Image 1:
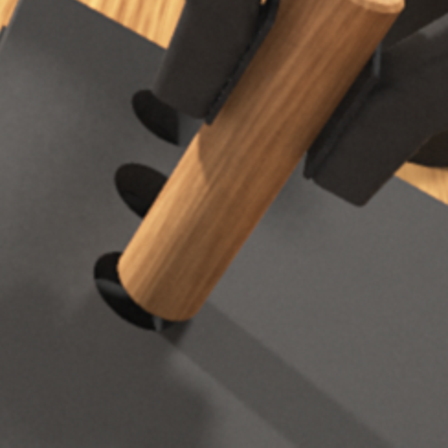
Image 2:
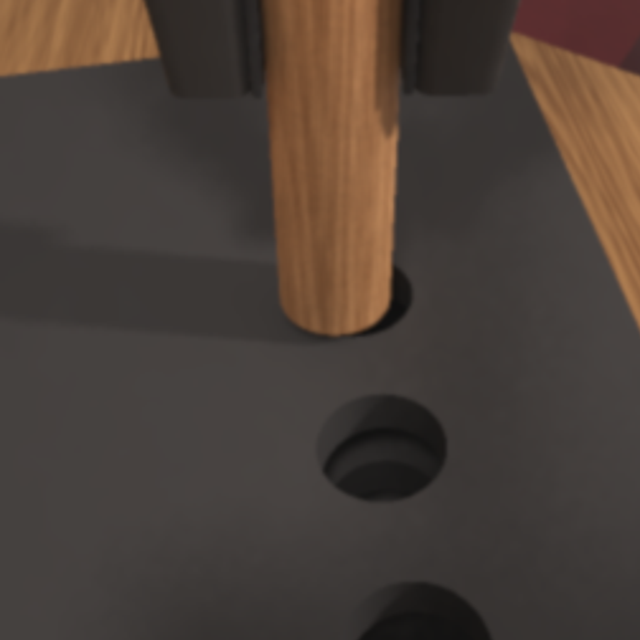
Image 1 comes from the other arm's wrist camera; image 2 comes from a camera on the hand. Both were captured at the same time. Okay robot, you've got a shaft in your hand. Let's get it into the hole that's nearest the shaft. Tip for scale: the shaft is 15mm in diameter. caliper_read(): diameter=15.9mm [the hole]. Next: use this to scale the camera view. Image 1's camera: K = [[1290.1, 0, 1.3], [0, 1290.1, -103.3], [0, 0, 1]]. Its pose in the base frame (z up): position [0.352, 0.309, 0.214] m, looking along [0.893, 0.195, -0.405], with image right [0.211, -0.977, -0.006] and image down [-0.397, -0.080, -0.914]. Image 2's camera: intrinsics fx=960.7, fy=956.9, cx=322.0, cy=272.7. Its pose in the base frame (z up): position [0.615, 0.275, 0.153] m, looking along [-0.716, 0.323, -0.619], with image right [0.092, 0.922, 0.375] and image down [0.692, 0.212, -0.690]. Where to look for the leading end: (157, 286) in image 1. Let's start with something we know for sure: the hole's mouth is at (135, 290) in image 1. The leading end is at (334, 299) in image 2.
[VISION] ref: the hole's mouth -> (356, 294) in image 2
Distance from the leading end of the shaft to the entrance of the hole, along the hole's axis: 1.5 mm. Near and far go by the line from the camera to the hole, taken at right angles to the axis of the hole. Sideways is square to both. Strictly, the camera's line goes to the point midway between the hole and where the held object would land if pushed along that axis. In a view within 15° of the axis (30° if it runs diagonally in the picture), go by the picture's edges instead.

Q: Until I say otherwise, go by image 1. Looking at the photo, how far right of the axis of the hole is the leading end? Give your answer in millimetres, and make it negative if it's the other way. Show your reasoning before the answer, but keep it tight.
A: Leading end at (157, 286), hole at (135, 290)
Gap along the axis ≈ 1.5 mm
Pushed straight in, it lands at (153, 292)
Its miss has a component of 15.4 px right
Scale that way ≈ 6.26 px/mm
Offset = 15.4 / 6.26 = 2.5 mm
=> 2.5
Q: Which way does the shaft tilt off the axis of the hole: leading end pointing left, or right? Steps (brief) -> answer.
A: Leading end at (157, 286)
50 mm back along its center line: (302, 61)
If it were straight, that would be at (323, 69)
The difference has a component of 21.0 px left
At about 7.0 px/mm, that's 21.0 / 7.0 = 3.0 mm
Its back end leans asin(3.0 / 50) = 3° that way, so its leading end points right
=> Right
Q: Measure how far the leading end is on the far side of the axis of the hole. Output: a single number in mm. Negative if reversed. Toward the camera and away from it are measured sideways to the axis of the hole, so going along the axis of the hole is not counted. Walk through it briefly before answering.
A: Image 1: leading end at (157, 286), hole at (135, 290)
Image 2: leading end at (334, 299), hole at (356, 294)
Let g be the gap along the axis, d the offset away from image 1's camera, and s the offset to the right in image 1
s ≈ 2.5 mm
In image 1 it looks 2.8 mm out along the axis: 0.79 g + 0.61 d = 2.8
In image 2 it looks -0.3 mm out along the axis: 0.7 g - 0.69 d + 0.18 s = -0.3
Solving: g = 1.5 mm, d = 2.6 mm
=> 2.6
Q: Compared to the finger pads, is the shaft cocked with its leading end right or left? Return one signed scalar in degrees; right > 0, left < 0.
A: 0
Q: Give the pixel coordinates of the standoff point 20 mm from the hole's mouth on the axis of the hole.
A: (196, 209)
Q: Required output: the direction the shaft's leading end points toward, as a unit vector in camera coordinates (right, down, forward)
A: [-0.37, 0.81, 0.46]
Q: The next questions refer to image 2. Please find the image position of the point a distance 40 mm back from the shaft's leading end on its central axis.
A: (332, 41)
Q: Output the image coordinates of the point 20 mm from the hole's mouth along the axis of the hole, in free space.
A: (347, 184)
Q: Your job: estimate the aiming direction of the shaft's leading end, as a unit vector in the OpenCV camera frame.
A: [0.02, 0.73, 0.69]
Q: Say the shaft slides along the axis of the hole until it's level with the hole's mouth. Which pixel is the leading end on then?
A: (335, 306)
